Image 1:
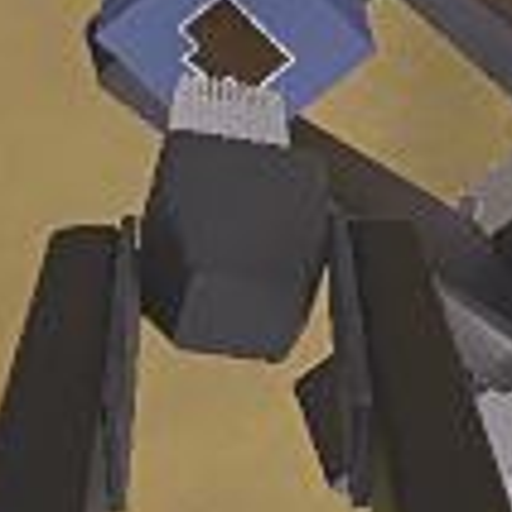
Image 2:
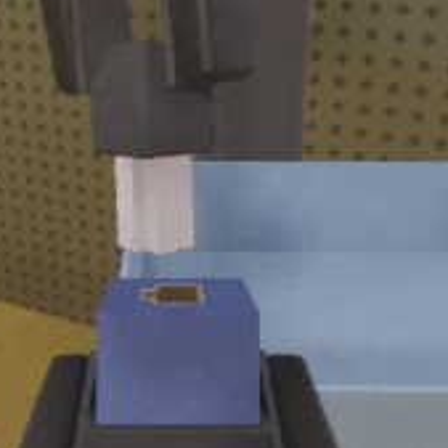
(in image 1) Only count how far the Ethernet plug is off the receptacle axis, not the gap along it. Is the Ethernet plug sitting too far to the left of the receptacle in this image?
Yes
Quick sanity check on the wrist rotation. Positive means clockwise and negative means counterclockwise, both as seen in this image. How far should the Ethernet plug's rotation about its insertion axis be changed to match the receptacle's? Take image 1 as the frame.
34.7°
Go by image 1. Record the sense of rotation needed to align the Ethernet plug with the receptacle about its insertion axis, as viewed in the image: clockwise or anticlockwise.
clockwise
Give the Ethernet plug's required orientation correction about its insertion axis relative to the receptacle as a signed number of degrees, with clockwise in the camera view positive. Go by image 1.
34.7°
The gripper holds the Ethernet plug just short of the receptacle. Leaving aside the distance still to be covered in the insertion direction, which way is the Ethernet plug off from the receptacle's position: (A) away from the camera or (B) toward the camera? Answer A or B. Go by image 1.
A
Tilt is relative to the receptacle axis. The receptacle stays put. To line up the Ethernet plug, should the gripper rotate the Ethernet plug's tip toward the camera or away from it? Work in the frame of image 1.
Rotate the tip 5.3° away from the camera.
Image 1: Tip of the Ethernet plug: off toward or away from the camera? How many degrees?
Toward, 5.3°
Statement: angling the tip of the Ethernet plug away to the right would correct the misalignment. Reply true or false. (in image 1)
true
